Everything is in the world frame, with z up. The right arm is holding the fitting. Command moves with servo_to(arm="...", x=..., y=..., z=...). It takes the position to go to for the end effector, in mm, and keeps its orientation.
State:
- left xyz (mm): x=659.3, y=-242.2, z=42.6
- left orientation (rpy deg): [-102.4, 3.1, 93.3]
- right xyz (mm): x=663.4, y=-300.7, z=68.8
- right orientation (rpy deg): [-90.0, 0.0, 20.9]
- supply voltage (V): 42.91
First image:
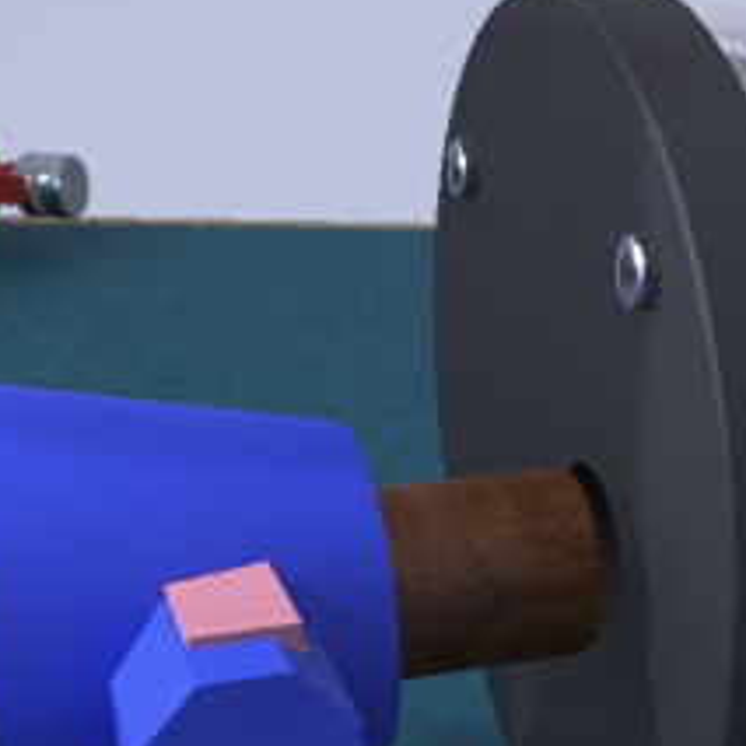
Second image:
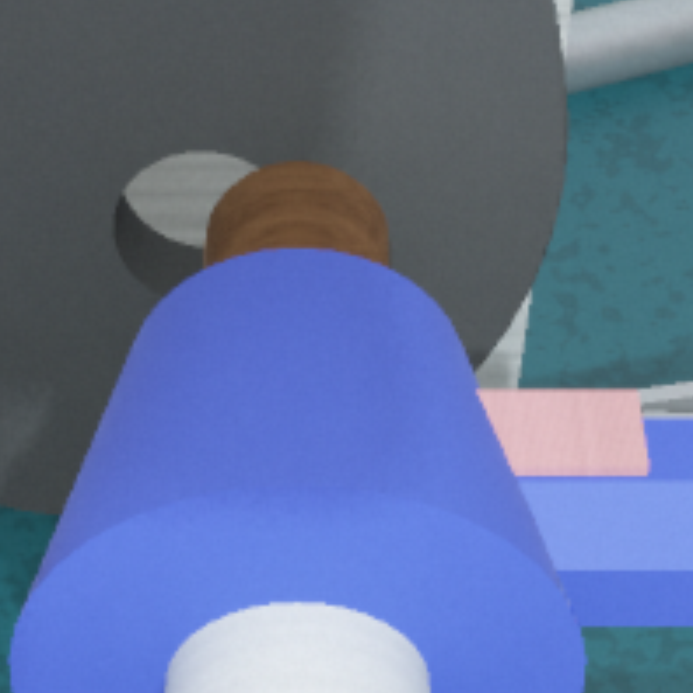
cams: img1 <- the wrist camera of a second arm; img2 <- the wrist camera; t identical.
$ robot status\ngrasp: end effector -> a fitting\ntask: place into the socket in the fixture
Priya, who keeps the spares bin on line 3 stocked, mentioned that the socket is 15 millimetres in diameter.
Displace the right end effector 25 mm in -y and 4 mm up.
servo_to(arm="right", x=663.4, y=-325.7, z=72.8)
